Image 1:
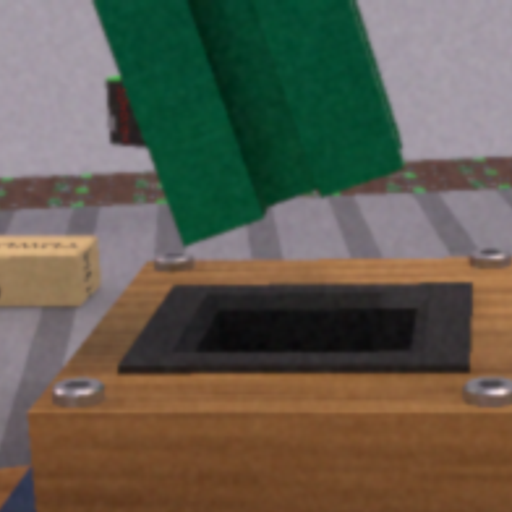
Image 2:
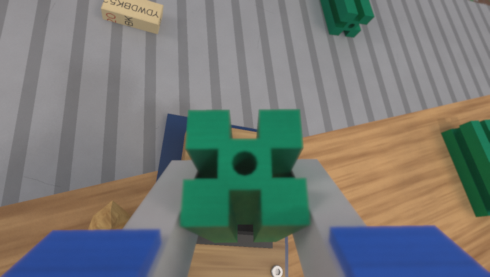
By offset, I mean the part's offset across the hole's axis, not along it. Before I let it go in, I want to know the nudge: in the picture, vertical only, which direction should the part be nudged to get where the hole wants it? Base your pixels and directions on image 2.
Up
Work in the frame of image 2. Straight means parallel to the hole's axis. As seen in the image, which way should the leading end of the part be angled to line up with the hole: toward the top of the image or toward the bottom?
top
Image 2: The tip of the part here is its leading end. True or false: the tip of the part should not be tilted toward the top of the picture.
False
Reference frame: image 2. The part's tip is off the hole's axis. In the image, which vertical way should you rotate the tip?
Up
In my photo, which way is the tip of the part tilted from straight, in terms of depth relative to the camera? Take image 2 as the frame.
Away from the camera
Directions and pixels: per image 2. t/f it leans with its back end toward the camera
true
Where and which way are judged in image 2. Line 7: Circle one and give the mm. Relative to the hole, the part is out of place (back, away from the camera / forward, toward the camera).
Forward, toward the camera, 4 mm
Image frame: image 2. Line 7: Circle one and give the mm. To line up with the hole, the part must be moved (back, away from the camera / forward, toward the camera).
Back, away from the camera, 4 mm
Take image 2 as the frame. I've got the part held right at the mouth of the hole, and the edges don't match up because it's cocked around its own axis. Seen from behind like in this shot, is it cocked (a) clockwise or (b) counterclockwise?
b
